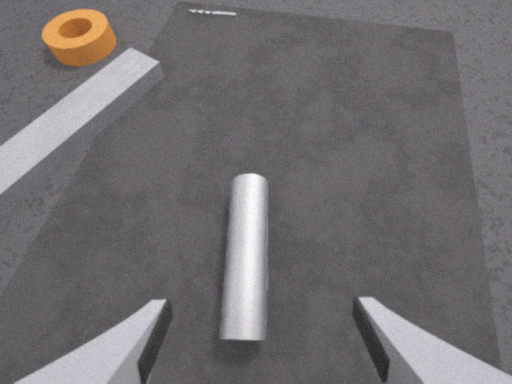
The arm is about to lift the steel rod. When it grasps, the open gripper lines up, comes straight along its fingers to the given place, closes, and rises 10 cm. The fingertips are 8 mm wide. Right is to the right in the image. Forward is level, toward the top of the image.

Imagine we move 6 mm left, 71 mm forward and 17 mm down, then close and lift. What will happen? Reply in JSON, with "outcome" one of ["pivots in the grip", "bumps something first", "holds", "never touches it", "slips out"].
{"outcome": "never touches it"}
